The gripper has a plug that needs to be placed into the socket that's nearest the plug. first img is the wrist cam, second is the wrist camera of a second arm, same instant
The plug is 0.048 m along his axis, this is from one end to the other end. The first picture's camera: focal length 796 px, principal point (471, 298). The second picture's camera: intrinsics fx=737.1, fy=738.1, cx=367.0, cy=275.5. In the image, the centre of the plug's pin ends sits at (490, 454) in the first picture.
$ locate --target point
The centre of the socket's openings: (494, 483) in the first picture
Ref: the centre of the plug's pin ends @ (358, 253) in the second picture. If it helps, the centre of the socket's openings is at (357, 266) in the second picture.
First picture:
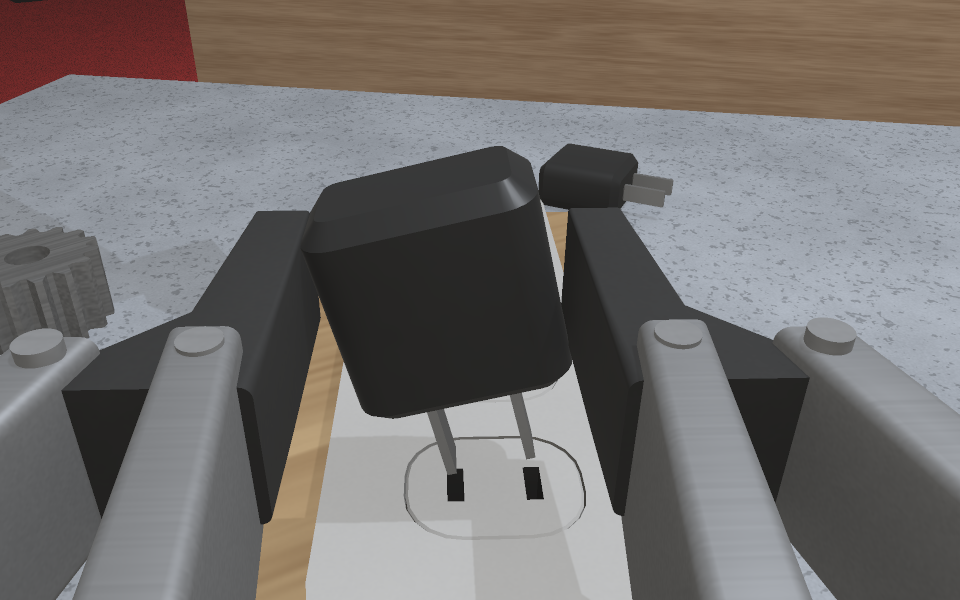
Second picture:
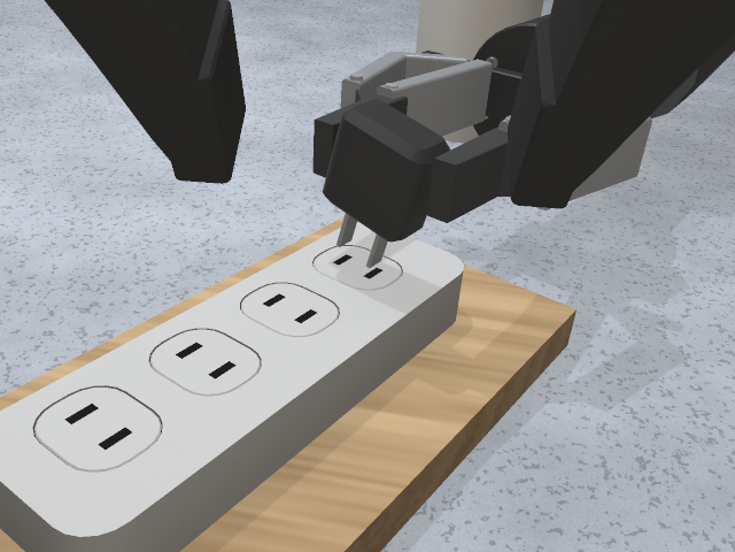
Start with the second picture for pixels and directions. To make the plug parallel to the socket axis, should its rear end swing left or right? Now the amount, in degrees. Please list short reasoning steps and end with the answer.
Bottom at (358, 253)
30 mm back along its center line: (382, 176)
If it were straight, that would be at (363, 167)
The difference has a component of 18.9 px right
At about 3.31 px/mm, that's 18.9 / 3.31 = 5.7 mm
Its rear end leans asin(5.7 / 30) = 11° that way, so its bottom points left
Answer: 11° left
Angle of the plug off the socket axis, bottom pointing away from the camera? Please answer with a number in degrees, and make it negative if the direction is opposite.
8
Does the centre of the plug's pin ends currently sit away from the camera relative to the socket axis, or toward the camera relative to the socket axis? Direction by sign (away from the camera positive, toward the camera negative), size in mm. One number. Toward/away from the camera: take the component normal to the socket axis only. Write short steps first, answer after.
The second picture: bottom at (358, 253), socket at (357, 266)
The first picture: bottom at (490, 454), socket at (494, 483)
Let g be the gap along the axis, d the offset away from the second picture's camera, and s the offset to the right in the second picture
s ≈ -0.1 mm
In the second picture it looks 4.1 mm out along the axis: 0.86 g + 0.51 d = 4.1
In the first picture it looks 4.6 mm out along the axis: 0.73 g - 0.52 d - 0.45 s = 4.6
Solving: g = 5.4 mm, d = -1.1 mm
Answer: -1.1
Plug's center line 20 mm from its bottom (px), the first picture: (462, 355)
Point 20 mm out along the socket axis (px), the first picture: (497, 385)
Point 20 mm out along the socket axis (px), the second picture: (361, 211)
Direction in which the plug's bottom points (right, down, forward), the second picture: [-0.25, 0.75, 0.61]
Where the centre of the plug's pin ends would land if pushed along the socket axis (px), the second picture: (357, 268)
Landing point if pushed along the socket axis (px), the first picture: (490, 479)
